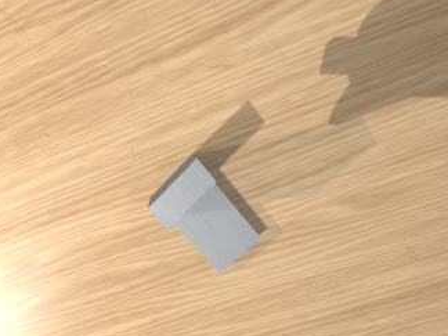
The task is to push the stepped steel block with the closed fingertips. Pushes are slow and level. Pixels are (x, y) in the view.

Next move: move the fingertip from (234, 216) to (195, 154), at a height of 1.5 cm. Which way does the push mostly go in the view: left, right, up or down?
up

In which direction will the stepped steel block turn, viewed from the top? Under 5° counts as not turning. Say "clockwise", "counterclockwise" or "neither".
counterclockwise
